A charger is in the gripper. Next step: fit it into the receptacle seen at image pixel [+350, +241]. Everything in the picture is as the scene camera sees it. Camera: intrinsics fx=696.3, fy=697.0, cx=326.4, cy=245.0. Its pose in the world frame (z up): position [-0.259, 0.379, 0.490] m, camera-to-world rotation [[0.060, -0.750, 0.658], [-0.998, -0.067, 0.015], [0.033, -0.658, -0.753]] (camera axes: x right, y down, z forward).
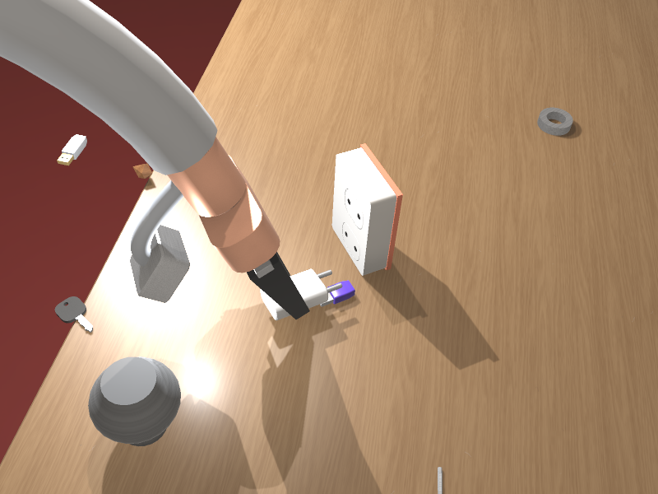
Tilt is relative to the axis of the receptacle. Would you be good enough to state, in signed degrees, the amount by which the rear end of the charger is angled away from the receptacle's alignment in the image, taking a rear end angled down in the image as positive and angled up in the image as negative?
+2°
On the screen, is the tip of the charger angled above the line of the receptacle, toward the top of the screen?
Yes
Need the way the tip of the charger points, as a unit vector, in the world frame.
[0.51, -0.86, -0.01]
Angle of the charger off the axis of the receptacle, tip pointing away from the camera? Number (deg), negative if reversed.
2
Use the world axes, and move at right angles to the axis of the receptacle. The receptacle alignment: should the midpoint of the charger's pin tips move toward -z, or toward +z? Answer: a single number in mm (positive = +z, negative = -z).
0.1
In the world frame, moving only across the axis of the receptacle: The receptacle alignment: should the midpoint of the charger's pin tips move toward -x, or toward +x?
+x
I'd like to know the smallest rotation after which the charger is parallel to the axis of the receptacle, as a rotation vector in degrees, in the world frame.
[-1, 0, -2]
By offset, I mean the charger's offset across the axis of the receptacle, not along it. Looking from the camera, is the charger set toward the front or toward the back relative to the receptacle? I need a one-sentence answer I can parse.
It is set toward the front.
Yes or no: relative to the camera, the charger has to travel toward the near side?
No
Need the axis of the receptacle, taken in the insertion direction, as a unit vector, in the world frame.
[0.47, -0.88, 0.00]
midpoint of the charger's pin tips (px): [336, 278]
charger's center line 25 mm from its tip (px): [310, 288]
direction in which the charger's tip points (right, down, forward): [0.89, -0.31, 0.33]
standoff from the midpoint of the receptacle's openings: 29.9 mm
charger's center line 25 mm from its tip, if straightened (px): [309, 287]
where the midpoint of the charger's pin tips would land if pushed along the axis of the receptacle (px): [367, 267]
